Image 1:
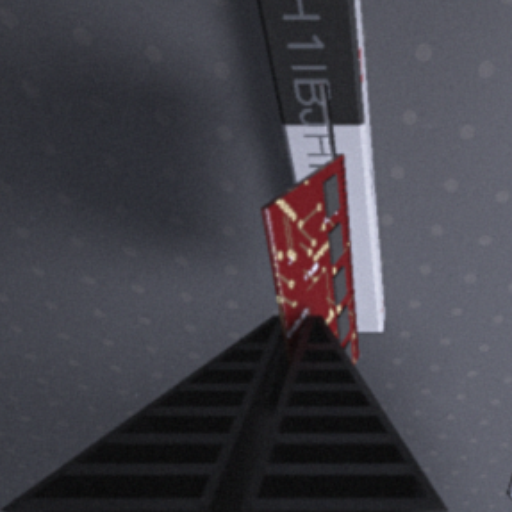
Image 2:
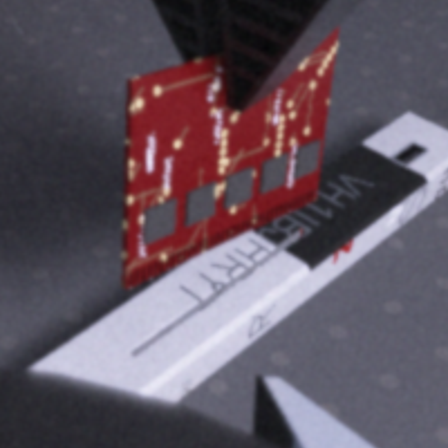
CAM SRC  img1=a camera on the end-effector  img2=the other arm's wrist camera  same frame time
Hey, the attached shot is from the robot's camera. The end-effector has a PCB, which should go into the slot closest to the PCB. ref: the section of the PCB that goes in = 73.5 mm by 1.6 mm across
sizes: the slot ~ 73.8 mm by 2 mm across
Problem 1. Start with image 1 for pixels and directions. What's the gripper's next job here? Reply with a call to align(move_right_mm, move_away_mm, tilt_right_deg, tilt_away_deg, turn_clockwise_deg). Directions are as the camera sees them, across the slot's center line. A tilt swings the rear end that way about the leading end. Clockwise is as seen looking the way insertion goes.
align(-9.8, -9.2, 14, 6, 0)
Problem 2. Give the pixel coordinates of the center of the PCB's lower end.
[350, 267]
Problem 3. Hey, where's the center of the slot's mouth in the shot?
[338, 193]
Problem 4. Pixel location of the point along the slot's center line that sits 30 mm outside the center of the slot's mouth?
[325, 240]
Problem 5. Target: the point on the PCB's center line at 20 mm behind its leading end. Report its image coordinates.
[328, 297]
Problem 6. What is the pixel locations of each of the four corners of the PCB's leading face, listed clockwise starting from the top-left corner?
[340, 158], [345, 158], [359, 352], [355, 351]
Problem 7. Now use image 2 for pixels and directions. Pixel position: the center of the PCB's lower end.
[227, 240]
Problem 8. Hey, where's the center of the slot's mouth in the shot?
[224, 286]
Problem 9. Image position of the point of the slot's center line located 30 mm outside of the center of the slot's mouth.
[238, 202]
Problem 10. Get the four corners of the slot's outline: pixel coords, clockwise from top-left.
[132, 349], [300, 229], [305, 232], [137, 353]
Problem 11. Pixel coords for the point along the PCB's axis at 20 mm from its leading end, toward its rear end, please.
[234, 164]
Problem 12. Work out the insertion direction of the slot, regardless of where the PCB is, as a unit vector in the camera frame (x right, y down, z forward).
[-0.01, 0.72, 0.70]
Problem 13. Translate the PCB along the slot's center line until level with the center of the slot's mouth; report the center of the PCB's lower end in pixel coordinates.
[215, 319]
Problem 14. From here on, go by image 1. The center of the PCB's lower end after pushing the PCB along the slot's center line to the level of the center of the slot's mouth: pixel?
[359, 222]
